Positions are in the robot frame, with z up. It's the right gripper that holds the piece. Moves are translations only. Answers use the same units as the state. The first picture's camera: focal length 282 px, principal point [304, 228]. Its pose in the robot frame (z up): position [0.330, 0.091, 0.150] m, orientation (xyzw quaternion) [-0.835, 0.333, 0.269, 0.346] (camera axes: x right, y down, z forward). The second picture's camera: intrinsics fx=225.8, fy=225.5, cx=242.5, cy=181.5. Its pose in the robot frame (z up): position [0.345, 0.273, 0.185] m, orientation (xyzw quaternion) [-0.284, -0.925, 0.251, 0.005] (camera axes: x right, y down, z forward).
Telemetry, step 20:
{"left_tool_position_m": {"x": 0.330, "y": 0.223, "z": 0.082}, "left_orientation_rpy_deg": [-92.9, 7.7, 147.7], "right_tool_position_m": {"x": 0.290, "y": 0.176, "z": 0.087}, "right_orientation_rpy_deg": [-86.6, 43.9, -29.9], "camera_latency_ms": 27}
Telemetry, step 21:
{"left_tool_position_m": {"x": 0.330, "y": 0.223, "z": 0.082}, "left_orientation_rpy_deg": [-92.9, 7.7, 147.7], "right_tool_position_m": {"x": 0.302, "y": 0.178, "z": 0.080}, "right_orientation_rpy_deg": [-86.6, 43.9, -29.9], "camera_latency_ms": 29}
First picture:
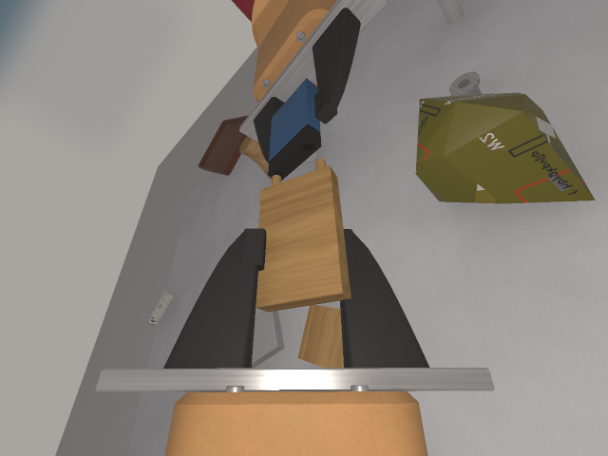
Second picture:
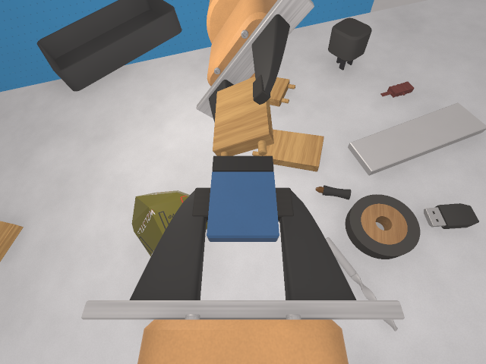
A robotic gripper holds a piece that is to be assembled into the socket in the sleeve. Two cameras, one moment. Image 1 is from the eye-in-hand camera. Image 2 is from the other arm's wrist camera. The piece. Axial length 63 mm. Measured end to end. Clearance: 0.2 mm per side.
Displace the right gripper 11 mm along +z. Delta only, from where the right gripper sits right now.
{"x": 0.000, "y": 0.000, "z": 0.011}
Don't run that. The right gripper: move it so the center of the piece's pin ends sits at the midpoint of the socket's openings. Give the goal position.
{"x": 0.303, "y": 0.181, "z": 0.083}
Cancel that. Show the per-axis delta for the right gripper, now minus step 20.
{"x": 0.012, "y": 0.002, "z": -0.007}
